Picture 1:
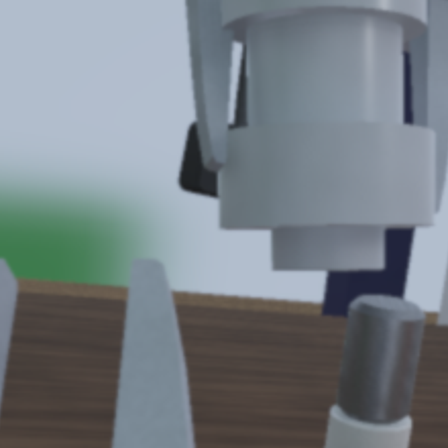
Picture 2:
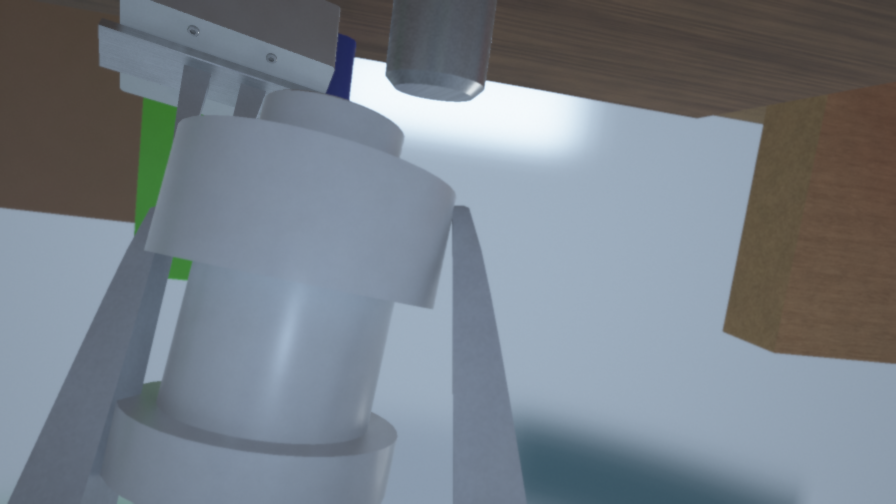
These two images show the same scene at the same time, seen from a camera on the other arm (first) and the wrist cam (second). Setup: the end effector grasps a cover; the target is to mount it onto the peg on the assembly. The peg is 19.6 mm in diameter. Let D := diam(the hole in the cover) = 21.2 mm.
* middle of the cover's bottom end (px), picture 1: [327, 269]
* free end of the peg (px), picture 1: [388, 302]
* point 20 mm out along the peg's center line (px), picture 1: [400, 225]
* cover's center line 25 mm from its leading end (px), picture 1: [326, 166]
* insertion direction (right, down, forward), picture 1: [-0.13, 0.96, 0.26]
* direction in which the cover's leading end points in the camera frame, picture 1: [0.02, 1.00, 0.09]
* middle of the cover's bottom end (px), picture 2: [336, 120]
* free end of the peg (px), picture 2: [433, 93]
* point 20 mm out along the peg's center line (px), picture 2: [420, 195]
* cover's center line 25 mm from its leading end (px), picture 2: [307, 243]
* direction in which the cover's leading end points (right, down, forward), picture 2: [0.20, -0.97, 0.11]
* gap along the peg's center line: 8 mm
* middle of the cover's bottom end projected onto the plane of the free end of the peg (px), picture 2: [341, 80]
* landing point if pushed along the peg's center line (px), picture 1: [323, 300]
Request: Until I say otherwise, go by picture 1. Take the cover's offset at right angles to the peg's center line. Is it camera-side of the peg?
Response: Yes.
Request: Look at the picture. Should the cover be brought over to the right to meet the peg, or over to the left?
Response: right
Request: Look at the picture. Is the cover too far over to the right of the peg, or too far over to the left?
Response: left
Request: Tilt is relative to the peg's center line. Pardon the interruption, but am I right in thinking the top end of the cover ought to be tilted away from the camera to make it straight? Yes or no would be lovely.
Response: No
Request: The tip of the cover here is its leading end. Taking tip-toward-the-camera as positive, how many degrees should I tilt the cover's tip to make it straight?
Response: -9 degrees
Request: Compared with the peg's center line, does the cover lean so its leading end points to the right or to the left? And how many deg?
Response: 9° right
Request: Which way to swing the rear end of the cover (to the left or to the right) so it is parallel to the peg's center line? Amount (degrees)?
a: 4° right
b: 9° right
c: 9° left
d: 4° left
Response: b
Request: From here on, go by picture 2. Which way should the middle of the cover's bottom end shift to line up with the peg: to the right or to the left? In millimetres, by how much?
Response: 18 mm right
